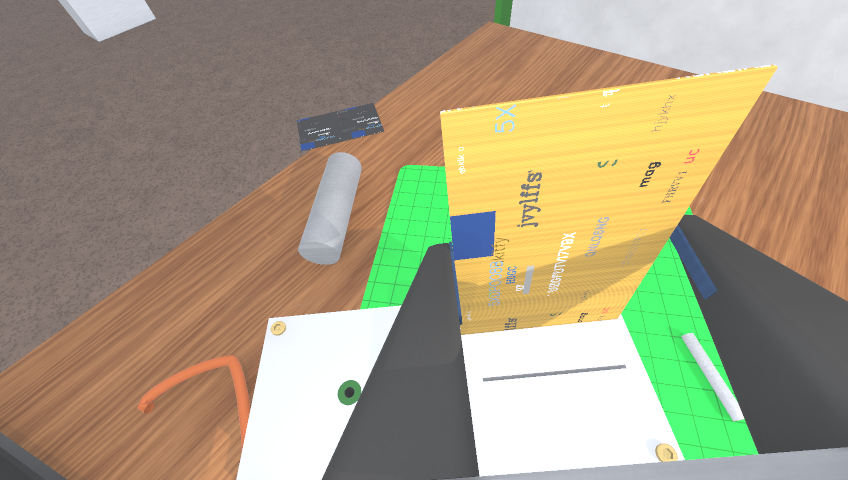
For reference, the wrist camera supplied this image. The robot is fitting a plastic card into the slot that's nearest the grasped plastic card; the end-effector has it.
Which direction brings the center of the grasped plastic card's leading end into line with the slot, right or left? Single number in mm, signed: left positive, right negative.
-8.3

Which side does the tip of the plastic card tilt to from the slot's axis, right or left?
right

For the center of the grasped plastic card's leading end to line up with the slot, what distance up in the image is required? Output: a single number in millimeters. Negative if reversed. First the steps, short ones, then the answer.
Tip at (537, 326), slot at (554, 373)
Gap along the axis ≈ 21.3 mm
Pushed straight in, it lands at (527, 347)
Its miss has a component of 26.8 px up in the image
Scale that way ≈ 2.64 px/mm
Offset = 26.8 / 2.64 = 10.2 mm
Final answer: -10.2

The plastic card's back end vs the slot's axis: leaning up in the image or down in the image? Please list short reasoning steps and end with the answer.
Tip at (537, 326)
50 mm back along its center line: (563, 232)
If it were straight, that would be at (579, 242)
The difference has a component of 11.6 px up in the image
At about 3.52 px/mm, that's 11.6 / 3.52 = 3.3 mm
Its back end leans asin(3.3 / 50) = 4° that way, so its tip points down in the image
Final answer: up

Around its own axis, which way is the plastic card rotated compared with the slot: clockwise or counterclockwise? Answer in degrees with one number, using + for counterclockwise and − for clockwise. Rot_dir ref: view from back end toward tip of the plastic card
-1
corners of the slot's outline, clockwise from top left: (485, 377), (622, 364), (624, 368), (485, 381)
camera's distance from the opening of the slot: 15.1 cm
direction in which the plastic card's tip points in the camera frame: [0.12, 0.64, 0.76]
